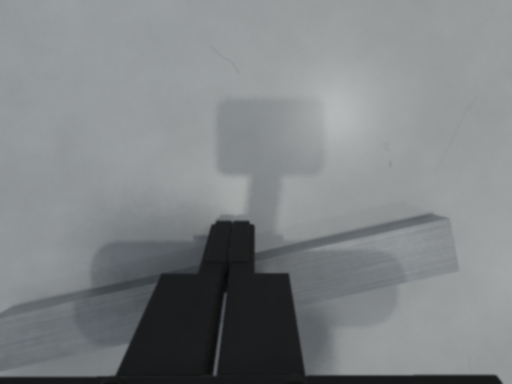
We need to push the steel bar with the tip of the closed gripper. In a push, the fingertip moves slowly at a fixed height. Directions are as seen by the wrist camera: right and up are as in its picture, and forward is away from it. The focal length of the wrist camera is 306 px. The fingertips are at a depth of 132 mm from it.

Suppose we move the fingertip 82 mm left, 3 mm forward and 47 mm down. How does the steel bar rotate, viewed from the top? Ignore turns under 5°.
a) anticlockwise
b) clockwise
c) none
a

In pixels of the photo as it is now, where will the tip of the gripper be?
(49, 338)

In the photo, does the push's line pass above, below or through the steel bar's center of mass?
Above it
